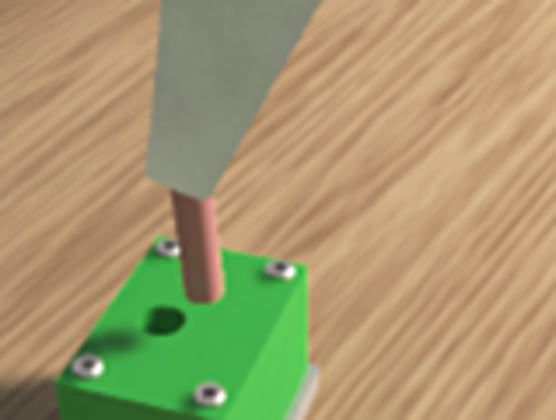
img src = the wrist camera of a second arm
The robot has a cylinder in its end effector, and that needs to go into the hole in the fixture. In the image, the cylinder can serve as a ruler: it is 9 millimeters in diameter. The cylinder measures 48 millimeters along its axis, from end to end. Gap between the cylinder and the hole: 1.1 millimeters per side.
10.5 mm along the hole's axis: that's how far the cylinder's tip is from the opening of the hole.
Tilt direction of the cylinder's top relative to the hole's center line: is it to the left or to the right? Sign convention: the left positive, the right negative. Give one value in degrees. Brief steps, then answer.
Leading end at (203, 290)
20 mm back along its center line: (195, 226)
If it were straight, that would be at (198, 217)
The difference has a component of 3.4 px to the left
At about 4.65 px/mm, that's 3.4 / 4.65 = 0.7 mm
Its top leans asin(0.7 / 20) = 2° that way, so its leading end points to the right
Answer: 2
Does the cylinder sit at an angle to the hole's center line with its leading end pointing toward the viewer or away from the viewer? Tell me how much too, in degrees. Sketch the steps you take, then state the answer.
If it were straight, the cylinder would be seen about 52° from end-on
It's seen about 44° from end-on
Its top leans 52 - 44 = 8° toward the viewer, so its leading end points away from the viewer
Answer: Away, 8 degrees
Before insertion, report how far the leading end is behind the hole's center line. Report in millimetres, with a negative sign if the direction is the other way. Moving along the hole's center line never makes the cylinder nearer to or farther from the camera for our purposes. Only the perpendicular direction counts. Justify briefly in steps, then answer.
Leading end at (203, 290), hole at (162, 320)
Gap along the axis ≈ 10.5 mm
Pushed straight in, it lands at (205, 326)
Its miss has a component of 9.4 px toward the viewer
Scale that way ≈ 2.74 px/mm
Offset = 9.4 / 2.74 = 3.4 mm
Answer: -3.4
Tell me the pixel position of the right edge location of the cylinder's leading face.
(222, 288)
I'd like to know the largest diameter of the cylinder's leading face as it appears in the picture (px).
40 px
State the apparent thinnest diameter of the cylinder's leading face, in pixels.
28 px
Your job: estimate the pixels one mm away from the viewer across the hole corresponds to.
2.7
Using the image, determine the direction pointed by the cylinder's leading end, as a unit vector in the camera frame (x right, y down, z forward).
[0.07, 0.68, 0.73]
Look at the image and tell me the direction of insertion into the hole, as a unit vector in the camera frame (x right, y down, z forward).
[0.04, 0.78, 0.62]
